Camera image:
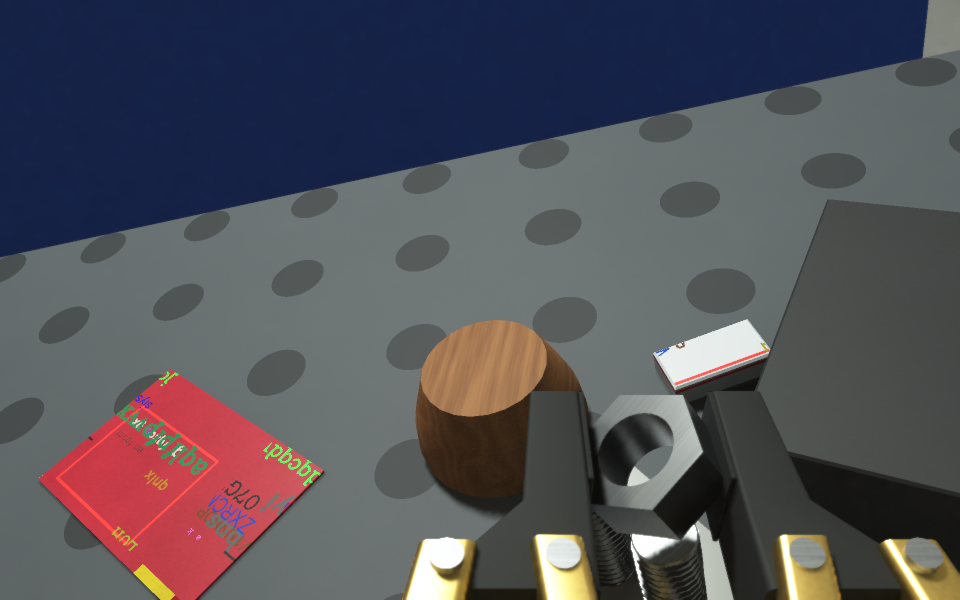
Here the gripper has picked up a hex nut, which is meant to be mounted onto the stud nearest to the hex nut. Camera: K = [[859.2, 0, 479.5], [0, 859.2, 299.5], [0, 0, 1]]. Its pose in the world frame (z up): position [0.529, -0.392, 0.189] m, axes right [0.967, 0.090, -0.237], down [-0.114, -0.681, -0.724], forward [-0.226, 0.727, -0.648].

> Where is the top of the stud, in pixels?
(664, 534)
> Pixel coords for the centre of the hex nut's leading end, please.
(663, 480)
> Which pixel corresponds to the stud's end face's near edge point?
(669, 565)
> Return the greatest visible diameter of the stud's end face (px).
68
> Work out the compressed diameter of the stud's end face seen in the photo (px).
59
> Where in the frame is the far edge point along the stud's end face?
(659, 506)
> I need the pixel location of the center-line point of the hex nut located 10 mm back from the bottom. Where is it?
(635, 449)
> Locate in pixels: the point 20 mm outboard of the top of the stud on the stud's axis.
(651, 465)
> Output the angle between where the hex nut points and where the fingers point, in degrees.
87
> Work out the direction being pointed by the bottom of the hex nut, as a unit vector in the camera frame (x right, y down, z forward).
[0.55, 0.60, 0.58]
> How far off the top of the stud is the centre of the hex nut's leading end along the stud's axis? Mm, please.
16.0 mm
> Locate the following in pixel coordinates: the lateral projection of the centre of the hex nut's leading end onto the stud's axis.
(654, 480)
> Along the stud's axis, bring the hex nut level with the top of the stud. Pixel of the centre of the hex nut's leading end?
(672, 535)
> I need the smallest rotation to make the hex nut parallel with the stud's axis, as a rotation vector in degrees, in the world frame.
[-4, 19, 0]
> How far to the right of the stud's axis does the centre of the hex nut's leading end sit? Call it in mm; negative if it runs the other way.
1.4
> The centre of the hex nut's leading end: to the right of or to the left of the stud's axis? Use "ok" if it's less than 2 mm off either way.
ok
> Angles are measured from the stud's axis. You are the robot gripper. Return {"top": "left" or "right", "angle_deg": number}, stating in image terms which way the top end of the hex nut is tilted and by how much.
{"top": "left", "angle_deg": 19}
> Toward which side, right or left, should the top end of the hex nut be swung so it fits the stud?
right
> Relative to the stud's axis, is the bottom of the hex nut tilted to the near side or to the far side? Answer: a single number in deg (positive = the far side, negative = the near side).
2
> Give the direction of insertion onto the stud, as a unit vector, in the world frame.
[0.00, 0.00, -1.00]
